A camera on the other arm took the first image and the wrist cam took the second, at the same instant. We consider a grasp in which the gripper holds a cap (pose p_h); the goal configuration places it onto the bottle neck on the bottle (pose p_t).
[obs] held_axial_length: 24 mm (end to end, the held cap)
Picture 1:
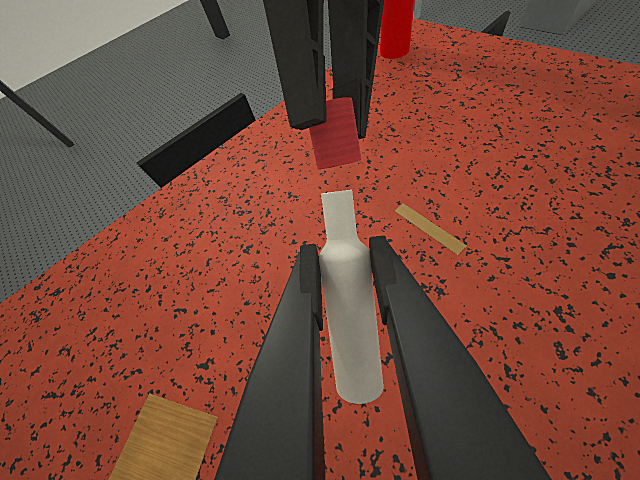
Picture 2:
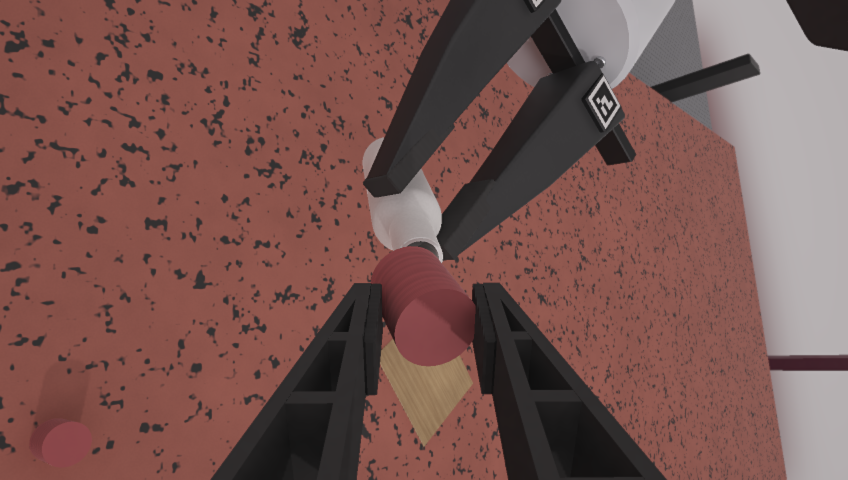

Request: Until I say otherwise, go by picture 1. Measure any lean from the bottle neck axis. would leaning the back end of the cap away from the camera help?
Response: yes
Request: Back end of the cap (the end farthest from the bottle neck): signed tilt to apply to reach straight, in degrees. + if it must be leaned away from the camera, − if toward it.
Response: 8°
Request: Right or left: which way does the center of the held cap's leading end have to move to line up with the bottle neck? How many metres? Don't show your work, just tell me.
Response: 0.0026 m left
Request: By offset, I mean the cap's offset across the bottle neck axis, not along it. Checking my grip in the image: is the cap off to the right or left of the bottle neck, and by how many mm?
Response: Right, 2.6 mm
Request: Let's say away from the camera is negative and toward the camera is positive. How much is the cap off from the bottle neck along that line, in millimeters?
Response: -4.0 mm
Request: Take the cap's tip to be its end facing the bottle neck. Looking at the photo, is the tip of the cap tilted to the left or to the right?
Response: To the right.
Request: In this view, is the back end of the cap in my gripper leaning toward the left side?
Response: Yes
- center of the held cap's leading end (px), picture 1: (339, 164)
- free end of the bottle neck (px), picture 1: (336, 191)
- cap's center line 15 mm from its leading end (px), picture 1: (332, 128)
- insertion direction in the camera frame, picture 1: [0.13, 0.98, 0.17]
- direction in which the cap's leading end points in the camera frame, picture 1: [0.21, 0.93, 0.30]
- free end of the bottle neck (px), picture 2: (419, 259)
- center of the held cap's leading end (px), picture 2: (407, 280)
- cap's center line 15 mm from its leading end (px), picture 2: (425, 308)
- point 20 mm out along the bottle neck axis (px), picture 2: (430, 295)
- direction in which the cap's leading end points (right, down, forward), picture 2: [-0.30, -0.37, 0.88]
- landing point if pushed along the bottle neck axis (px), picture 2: (402, 261)
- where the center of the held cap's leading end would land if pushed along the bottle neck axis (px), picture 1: (342, 190)
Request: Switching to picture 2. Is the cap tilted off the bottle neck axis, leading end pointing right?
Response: no
